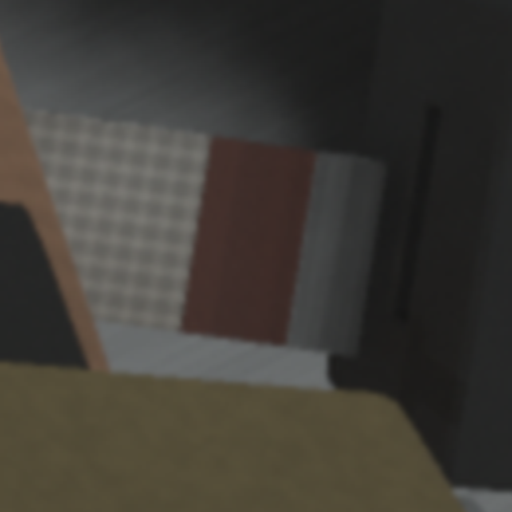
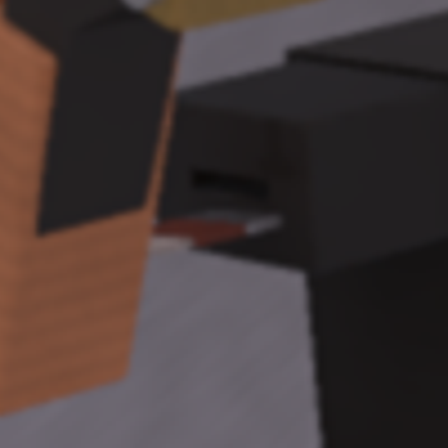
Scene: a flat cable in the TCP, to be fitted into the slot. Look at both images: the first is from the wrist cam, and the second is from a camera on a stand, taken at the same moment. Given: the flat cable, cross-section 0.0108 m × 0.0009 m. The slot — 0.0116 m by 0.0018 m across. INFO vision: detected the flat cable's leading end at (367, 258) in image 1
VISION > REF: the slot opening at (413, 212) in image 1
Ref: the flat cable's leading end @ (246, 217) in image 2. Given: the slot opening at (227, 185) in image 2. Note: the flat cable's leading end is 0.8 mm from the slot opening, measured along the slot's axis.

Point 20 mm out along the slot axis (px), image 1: (51, 176)
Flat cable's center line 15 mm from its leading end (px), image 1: (105, 220)
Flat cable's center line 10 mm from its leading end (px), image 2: (160, 239)
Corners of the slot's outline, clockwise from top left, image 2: (189, 169), (265, 182), (267, 201), (191, 187)
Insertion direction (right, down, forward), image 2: [0.69, -0.22, 0.69]
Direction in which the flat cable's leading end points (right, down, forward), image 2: [0.72, -0.22, 0.66]
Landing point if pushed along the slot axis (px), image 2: (253, 215)
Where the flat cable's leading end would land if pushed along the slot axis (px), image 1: (382, 259)
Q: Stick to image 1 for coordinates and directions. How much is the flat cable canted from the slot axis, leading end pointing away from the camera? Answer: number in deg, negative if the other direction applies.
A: 1
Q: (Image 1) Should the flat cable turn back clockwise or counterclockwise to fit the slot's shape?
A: clockwise
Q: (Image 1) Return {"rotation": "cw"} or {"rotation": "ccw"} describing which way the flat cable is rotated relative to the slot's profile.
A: {"rotation": "ccw"}
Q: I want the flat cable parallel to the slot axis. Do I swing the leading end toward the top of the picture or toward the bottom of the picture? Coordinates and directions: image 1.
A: Up
